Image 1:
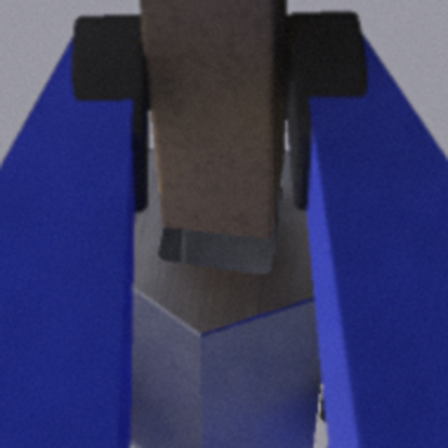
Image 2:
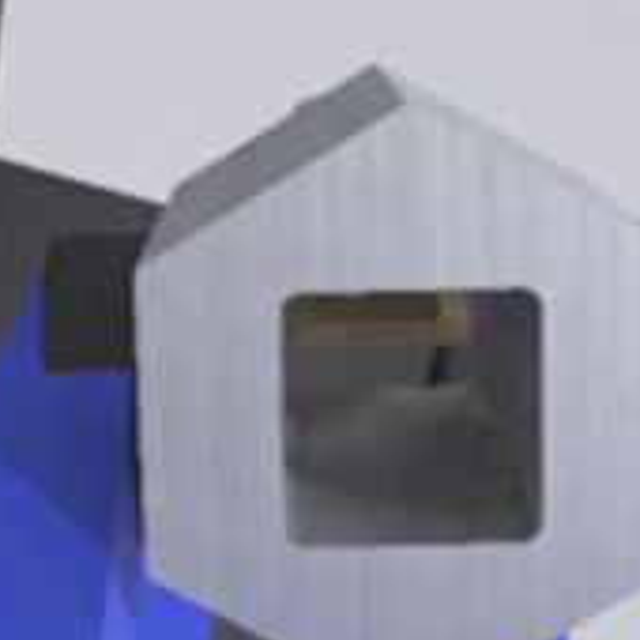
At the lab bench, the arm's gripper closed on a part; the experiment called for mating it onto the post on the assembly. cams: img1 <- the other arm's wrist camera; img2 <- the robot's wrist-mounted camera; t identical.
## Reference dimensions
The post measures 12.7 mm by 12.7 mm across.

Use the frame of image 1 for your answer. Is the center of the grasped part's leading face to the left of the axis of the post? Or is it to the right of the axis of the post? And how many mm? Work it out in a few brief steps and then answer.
Leading end at [221, 221], post at [224, 197]
Gap along the axis ≈ 1.7 mm
Pushed straight on, it lands at [221, 213]
Its miss has a component of 3.5 px left
Scale that way ≈ 8.63 px/mm
Offset = 3.5 / 8.63 = 0.4 mm
Answer: 0.4 mm left
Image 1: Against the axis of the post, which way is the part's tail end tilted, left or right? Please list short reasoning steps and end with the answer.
Leading end at [221, 221]
30 mm back along its center line: [220, 355]
If it were straight, that would be at [227, 346]
The difference has a component of 6.7 px left
At about 7.51 px/mm, that's 6.7 / 7.51 = 0.9 mm
Its tail end leans asin(0.9 / 30) = 2° that way, so its leading end points right
Answer: Left
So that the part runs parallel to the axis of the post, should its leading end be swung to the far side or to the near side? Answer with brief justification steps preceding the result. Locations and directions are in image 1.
Leading end at [221, 221]
30 mm back along its center line: [220, 355]
If it were straight, that would be at [227, 346]
The difference has a component of 8.9 px to the near side
At about 6.7 px/mm, that's 8.9 / 6.7 = 1.3 mm
Its tail end leans asin(1.3 / 30) = 2° that way, so its leading end points to the far side
Answer: Near side
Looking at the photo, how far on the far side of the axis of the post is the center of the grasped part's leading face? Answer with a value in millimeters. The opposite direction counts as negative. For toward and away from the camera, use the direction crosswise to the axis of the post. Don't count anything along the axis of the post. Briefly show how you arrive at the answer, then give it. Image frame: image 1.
Leading end at [221, 221], post at [224, 197]
Gap along the axis ≈ 1.7 mm
Pushed straight on, it lands at [221, 213]
Its miss has a component of 15.8 px to the near side
Scale that way ≈ 7.14 px/mm
Offset = 15.8 / 7.14 = 2.2 mm
Answer: -2.2
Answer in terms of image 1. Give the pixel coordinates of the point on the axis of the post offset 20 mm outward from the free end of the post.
[227, 286]
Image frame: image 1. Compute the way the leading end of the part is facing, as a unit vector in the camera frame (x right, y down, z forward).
[-0.03, -0.66, -0.75]
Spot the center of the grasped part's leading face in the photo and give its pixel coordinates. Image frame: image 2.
[377, 294]
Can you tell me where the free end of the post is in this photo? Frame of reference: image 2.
[376, 259]
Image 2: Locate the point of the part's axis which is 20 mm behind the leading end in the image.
[391, 345]
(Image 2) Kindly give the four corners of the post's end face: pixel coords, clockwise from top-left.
[298, 184], [452, 180], [453, 332], [302, 336]
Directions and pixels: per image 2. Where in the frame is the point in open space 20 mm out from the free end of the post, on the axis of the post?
[383, 288]
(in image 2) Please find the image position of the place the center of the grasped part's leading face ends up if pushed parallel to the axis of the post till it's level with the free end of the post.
[377, 291]
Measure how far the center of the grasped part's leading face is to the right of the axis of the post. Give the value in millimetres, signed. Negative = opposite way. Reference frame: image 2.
0.1
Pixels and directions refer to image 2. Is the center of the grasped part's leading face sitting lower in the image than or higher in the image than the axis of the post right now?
Lower
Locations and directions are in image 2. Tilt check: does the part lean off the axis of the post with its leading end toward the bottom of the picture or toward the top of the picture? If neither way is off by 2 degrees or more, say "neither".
Up
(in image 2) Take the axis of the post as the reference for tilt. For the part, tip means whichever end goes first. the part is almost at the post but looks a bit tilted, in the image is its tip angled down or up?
its tip is angled up.
